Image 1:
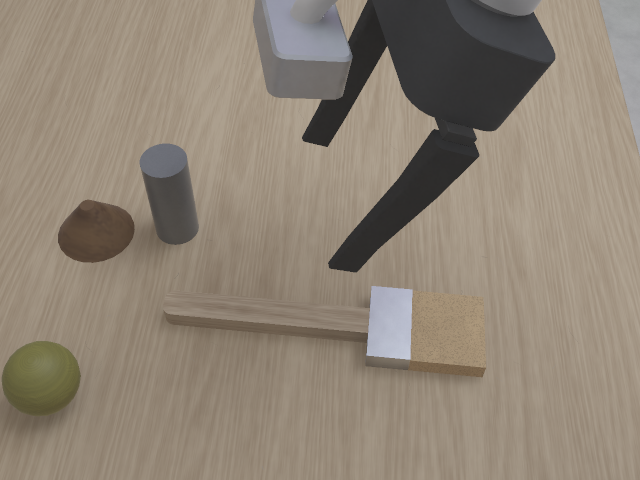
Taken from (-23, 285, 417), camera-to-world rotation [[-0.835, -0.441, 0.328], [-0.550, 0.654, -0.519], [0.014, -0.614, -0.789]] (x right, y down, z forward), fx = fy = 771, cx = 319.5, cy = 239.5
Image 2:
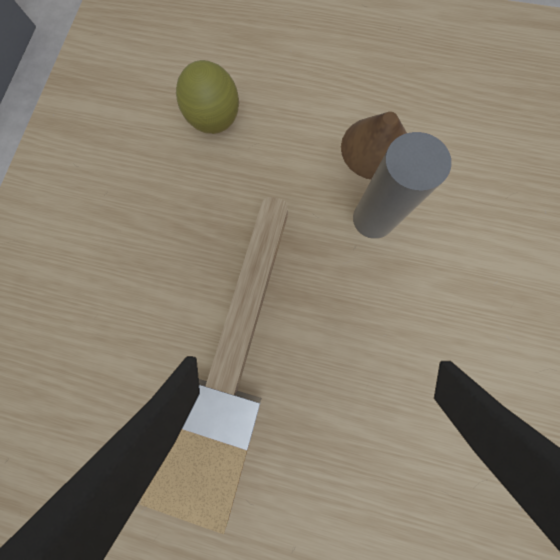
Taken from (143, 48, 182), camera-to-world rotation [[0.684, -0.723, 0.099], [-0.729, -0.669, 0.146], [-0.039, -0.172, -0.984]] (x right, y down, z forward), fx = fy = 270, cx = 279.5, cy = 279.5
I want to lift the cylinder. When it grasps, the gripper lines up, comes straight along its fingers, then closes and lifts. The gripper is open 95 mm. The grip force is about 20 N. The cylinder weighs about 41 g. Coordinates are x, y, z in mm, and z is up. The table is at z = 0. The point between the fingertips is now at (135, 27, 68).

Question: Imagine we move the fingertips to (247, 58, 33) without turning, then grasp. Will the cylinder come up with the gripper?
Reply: Yes
